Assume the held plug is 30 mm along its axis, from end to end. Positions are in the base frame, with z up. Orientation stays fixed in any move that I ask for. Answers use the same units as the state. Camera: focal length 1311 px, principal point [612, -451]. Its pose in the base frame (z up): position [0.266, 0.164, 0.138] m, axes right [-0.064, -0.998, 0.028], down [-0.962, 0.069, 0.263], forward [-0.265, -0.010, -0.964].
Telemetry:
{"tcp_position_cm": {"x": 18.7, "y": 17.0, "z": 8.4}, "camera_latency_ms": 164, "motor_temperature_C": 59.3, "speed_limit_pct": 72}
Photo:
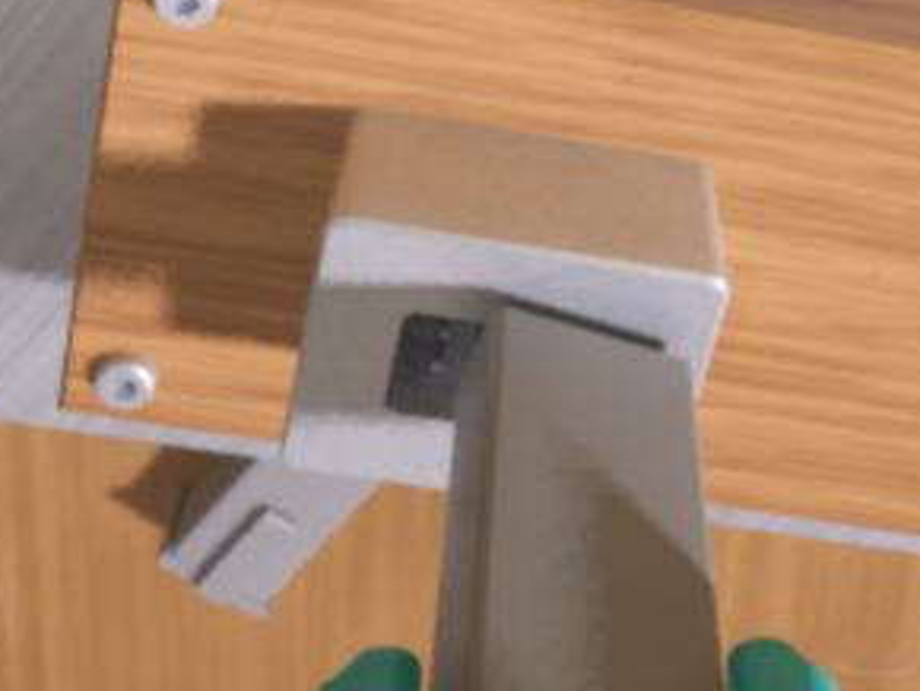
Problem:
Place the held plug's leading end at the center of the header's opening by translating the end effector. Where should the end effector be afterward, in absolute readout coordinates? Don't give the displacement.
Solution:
{"x": 18.6, "y": 17.5, "z": 8.3}

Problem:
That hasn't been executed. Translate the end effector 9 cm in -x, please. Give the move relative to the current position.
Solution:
{"x": -9.0, "y": 0.0, "z": 0.0}
